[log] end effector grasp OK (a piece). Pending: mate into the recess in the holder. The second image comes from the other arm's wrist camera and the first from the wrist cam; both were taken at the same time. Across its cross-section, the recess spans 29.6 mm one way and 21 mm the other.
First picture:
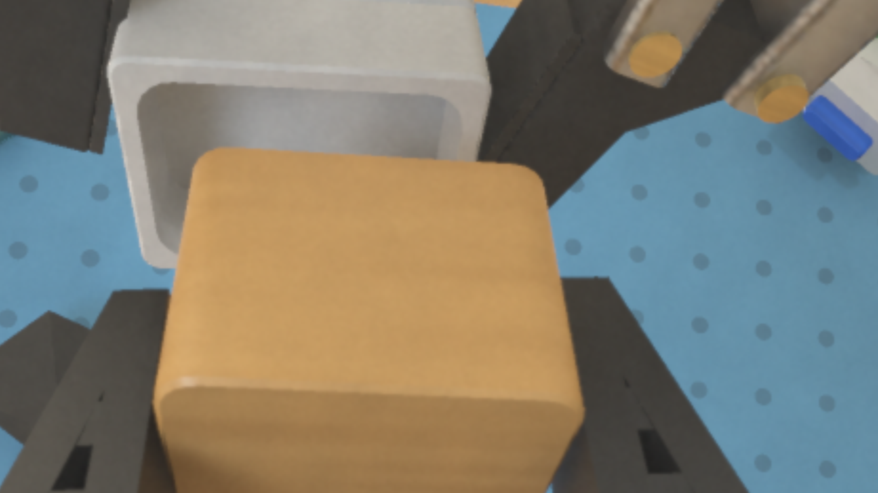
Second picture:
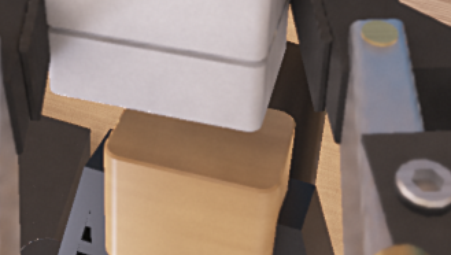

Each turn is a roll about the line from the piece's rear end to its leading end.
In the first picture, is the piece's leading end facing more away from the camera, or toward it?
away
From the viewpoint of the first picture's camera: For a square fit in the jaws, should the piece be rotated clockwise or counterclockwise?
counterclockwise
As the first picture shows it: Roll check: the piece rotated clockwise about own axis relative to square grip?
yes
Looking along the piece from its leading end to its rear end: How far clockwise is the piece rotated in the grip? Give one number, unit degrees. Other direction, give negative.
-5
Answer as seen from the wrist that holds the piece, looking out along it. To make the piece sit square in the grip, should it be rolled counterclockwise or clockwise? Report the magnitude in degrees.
5° counterclockwise
